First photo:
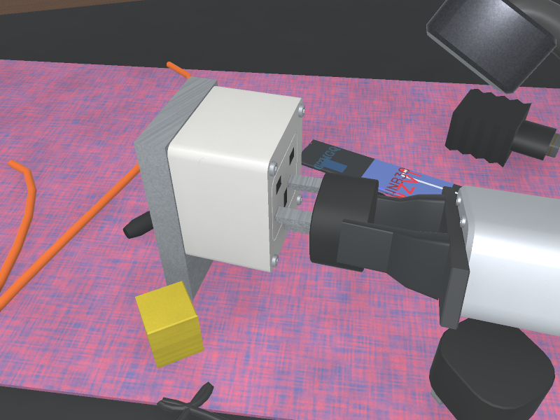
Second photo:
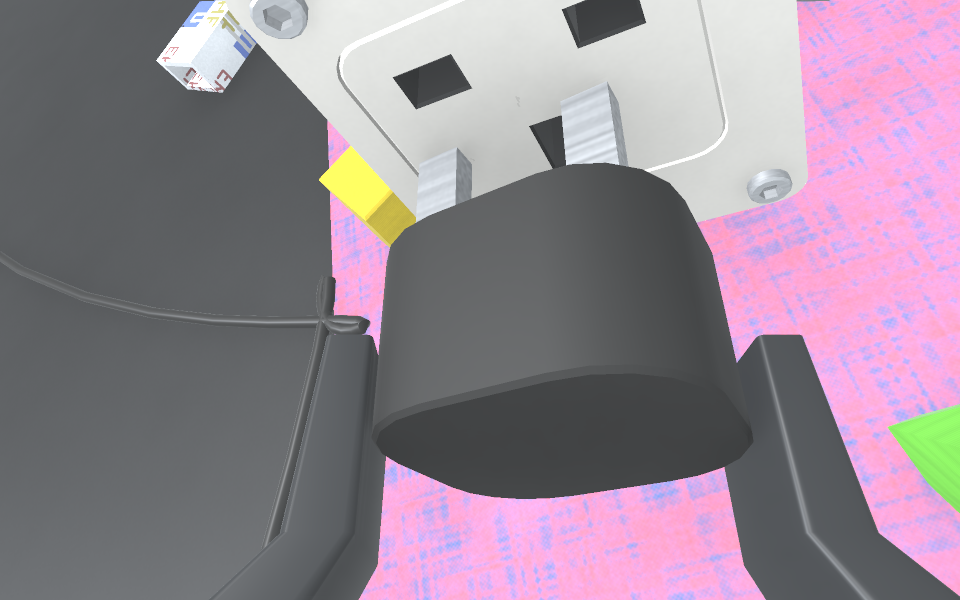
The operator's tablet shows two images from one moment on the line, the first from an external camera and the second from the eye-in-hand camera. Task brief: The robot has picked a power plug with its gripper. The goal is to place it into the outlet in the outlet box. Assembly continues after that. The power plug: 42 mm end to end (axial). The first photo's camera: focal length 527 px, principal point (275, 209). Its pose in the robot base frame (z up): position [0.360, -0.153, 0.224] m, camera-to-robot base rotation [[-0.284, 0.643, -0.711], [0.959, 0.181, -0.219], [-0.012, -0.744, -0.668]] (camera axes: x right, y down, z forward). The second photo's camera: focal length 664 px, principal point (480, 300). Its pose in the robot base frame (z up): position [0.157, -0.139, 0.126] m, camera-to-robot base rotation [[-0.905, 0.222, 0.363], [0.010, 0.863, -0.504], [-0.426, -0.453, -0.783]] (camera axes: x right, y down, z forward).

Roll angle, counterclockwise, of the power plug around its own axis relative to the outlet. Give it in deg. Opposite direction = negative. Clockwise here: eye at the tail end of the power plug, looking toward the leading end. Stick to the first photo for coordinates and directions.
+5.7
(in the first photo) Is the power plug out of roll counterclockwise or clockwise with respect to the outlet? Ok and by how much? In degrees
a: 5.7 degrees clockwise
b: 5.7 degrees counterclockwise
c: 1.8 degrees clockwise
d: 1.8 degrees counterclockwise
b
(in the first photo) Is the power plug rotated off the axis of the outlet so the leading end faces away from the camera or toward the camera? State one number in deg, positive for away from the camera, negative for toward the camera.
+0.8
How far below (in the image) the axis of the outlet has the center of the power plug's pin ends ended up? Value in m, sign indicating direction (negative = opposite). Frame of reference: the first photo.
+0.0116
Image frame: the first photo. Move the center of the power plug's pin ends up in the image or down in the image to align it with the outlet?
Up
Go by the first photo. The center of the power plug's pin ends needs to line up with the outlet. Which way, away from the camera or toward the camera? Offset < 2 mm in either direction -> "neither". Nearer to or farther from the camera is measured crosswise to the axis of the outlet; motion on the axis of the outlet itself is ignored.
Toward
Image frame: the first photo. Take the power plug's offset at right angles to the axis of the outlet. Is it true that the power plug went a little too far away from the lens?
Yes
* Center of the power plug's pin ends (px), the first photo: (283, 211)
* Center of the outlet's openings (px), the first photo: (285, 186)
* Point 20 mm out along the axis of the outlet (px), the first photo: (327, 193)
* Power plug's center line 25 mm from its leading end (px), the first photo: (335, 219)
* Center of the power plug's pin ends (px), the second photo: (544, 172)
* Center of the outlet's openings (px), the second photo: (542, 105)
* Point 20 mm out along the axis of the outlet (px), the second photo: (552, 230)
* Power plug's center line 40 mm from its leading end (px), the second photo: (562, 436)
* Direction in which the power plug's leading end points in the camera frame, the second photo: [0.00, -0.85, 0.52]
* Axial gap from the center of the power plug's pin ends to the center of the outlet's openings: 0.0004 m
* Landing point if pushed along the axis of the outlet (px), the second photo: (544, 170)
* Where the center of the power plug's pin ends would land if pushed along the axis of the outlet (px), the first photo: (283, 210)
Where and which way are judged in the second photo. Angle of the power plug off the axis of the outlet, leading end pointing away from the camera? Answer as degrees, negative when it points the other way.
+1.2
